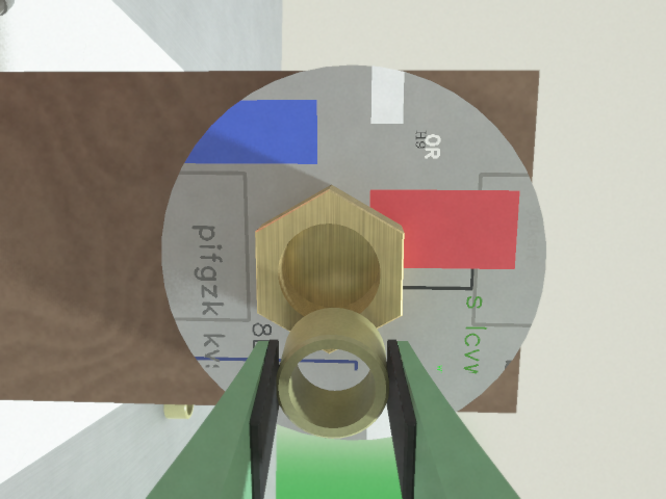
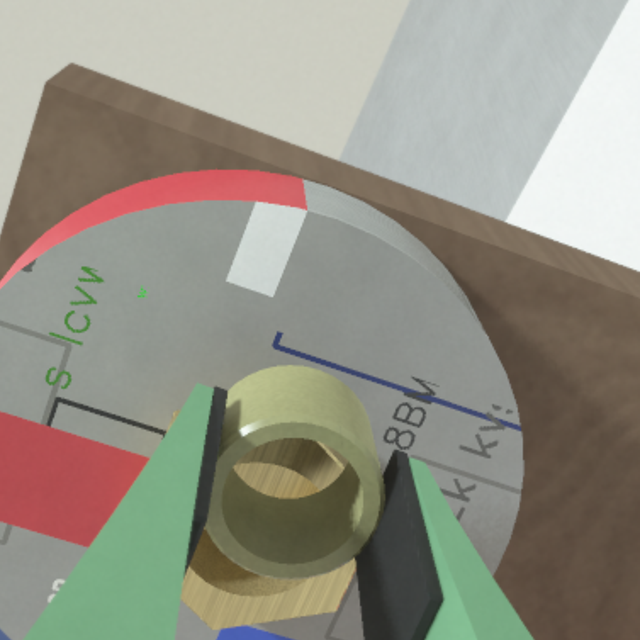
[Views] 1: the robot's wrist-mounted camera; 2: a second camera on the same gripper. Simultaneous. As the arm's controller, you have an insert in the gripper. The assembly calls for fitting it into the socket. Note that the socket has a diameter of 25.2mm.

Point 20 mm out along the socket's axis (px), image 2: (254, 614)
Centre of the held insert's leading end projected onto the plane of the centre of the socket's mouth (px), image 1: (335, 348)
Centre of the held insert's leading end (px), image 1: (334, 355)
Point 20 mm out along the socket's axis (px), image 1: (323, 296)
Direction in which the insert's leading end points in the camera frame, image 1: [0.03, -0.25, 0.97]
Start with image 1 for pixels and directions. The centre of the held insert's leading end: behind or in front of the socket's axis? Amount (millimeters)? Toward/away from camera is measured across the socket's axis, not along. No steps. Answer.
18.8 mm behind
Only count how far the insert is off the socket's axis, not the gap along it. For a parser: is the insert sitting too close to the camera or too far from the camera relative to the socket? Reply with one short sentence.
It is too far from the camera.
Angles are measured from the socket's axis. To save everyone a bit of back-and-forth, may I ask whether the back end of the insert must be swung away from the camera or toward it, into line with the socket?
Toward
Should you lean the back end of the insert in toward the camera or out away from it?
toward
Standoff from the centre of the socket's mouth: 4.5 mm
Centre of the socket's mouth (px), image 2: (255, 531)
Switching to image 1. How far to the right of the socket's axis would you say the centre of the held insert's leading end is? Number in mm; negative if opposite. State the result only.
4.8
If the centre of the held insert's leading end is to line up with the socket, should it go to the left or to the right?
Left
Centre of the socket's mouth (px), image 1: (329, 274)
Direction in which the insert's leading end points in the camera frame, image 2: [-0.03, -0.29, 0.96]
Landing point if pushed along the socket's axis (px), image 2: (288, 427)
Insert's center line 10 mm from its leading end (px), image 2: (291, 474)
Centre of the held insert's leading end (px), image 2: (289, 442)
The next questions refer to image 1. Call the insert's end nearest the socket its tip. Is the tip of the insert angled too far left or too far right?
Too far left
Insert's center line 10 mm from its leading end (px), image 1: (333, 373)
